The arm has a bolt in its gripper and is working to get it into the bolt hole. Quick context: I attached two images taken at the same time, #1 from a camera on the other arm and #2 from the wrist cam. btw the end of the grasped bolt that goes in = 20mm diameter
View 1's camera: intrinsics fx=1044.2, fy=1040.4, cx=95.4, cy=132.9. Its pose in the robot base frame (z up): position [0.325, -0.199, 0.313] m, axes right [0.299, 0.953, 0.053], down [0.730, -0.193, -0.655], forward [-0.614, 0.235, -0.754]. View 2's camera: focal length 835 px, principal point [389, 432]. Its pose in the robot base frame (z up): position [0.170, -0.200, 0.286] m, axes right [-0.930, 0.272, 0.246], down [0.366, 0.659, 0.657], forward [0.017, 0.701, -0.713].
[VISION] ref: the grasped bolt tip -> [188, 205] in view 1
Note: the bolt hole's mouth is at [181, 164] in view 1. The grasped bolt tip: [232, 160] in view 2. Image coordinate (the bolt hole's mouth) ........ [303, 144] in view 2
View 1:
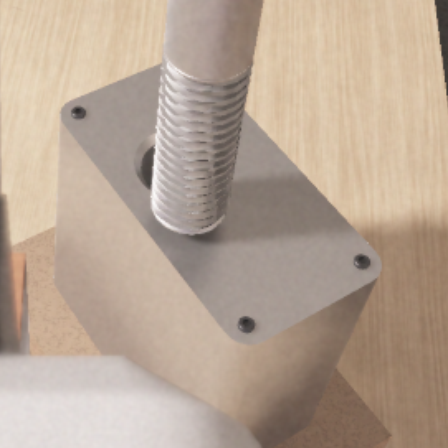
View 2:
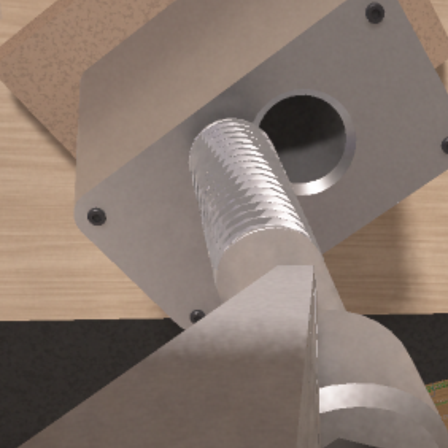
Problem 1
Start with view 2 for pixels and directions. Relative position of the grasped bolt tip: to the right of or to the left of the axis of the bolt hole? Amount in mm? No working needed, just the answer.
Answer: Left, 16.4 mm
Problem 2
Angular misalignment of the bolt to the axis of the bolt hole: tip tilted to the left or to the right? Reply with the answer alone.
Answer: Left
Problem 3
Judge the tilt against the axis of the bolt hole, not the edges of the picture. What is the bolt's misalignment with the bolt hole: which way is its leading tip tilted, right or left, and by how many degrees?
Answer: Left, 1.7 degrees
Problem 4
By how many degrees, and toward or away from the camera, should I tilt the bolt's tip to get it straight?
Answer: 1.9 degrees, toward the camera.
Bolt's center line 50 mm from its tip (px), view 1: [207, 62]
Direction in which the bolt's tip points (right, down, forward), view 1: [-0.01, 0.67, 0.74]
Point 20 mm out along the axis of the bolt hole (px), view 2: [319, 182]
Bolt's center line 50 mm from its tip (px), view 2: [268, 267]
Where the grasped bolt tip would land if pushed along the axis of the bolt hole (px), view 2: [230, 152]
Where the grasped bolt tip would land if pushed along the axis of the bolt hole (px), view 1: [186, 215]
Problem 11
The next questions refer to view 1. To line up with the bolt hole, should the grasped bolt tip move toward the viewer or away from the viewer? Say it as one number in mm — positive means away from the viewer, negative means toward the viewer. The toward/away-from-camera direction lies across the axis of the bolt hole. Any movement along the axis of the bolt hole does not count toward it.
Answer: 16.4
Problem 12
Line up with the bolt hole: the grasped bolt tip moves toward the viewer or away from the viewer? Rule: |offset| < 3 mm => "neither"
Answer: Away
